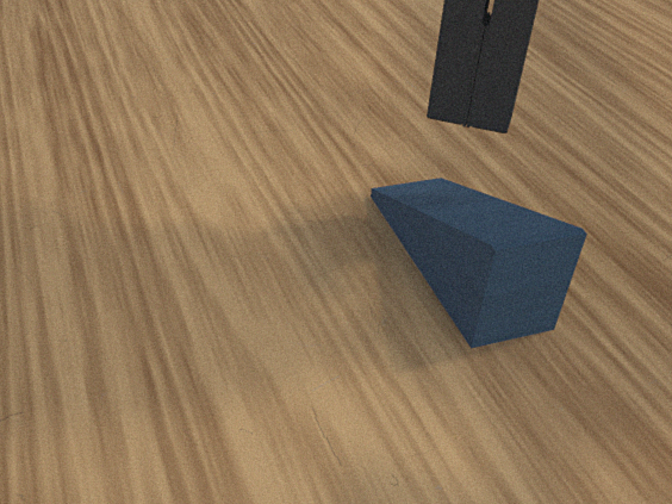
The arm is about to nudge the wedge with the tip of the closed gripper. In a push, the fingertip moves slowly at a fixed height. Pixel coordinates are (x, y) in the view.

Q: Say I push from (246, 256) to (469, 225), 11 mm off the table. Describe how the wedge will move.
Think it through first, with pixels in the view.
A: In the view, it goes mostly right.
The center of mass is at (475, 246).
The push's line passes above the center of mass.
Pushing right, above the center of mass, turns it clockwise.
Answer: It slides, and turns clockwise by about 40° (seen from above).
